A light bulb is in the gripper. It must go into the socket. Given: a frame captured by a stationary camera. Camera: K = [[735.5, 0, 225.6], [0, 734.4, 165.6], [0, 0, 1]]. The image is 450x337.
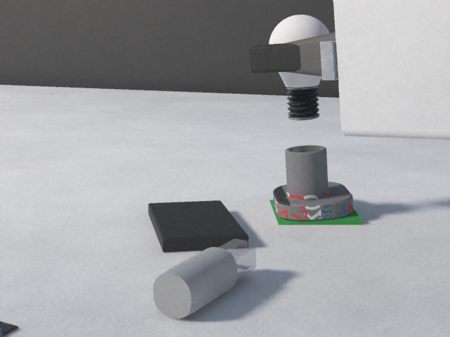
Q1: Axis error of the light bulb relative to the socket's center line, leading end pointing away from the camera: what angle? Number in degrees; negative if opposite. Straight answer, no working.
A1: -0.1
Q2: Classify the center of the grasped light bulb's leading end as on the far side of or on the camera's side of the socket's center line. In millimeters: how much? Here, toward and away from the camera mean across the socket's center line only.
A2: Can't tell exactly from this view: somewhere between 2.0 mm to the camera's side and 8.0 mm to the far side. I'd look again from closer, or from another side.
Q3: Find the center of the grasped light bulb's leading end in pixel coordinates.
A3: (303, 118)
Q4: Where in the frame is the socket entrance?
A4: (305, 148)
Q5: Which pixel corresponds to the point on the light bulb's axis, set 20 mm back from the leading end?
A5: (301, 71)
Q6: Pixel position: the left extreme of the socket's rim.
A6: (288, 149)
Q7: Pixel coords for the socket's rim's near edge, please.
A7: (305, 152)
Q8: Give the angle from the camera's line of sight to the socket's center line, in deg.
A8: 79.1
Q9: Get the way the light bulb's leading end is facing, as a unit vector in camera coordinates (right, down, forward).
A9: [0.07, 0.98, 0.20]
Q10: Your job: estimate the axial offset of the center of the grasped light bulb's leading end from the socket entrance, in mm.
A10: 13.6
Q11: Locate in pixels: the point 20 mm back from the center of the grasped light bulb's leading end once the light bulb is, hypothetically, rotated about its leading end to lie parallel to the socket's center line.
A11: (301, 71)
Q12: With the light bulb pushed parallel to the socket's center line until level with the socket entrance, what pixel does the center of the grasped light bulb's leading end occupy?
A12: (305, 149)
